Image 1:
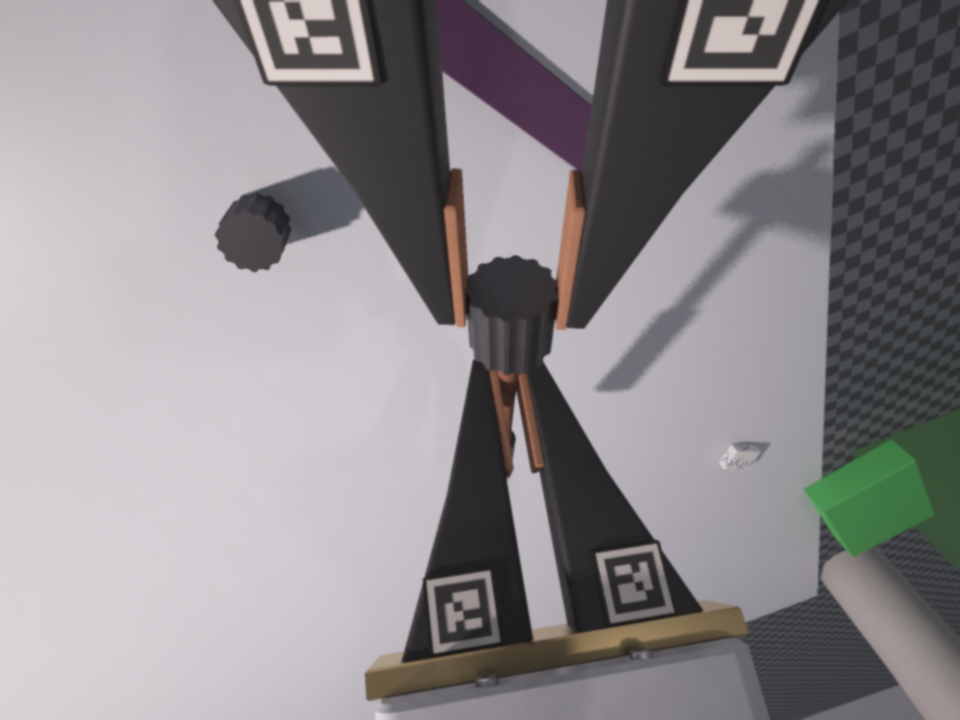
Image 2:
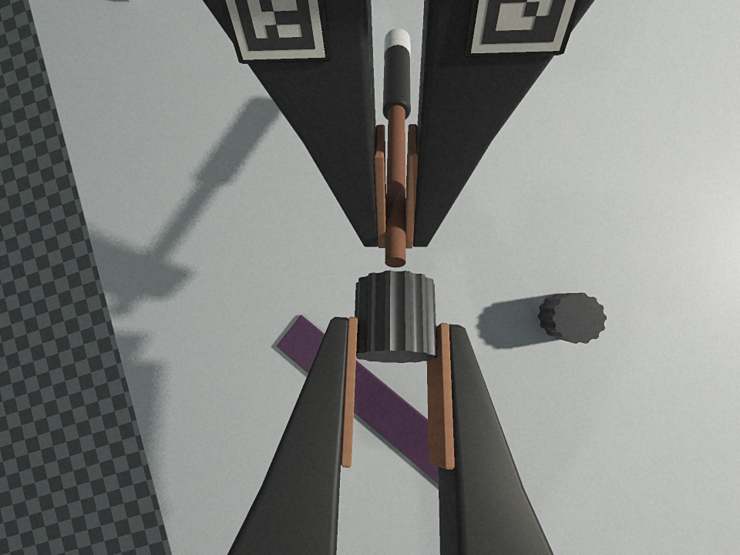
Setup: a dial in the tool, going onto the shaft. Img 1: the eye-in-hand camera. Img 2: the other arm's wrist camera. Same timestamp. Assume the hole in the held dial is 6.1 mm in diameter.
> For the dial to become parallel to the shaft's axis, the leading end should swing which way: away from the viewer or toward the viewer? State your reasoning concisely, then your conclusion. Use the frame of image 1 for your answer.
If it were straight, the dial would be seen about 32° from end-on
It's seen about 39° from end-on
Its back end leans 39 - 32 = 7° away from the viewer, so its leading end points toward the viewer
Final answer: away
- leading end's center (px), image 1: (510, 341)
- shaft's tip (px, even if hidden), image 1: (509, 355)
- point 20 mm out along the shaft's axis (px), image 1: (512, 310)
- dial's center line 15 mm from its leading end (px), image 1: (511, 299)
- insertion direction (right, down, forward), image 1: [0.01, 0.50, 0.86]
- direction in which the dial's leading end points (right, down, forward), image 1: [0.03, 0.60, 0.80]
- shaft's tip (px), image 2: (395, 262)
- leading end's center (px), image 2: (395, 284)
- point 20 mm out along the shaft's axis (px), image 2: (394, 332)
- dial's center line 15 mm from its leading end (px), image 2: (395, 340)
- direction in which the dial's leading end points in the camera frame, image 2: [0.02, -0.94, 0.34]
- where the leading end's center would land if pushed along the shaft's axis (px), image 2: (395, 262)
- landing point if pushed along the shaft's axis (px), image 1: (509, 355)
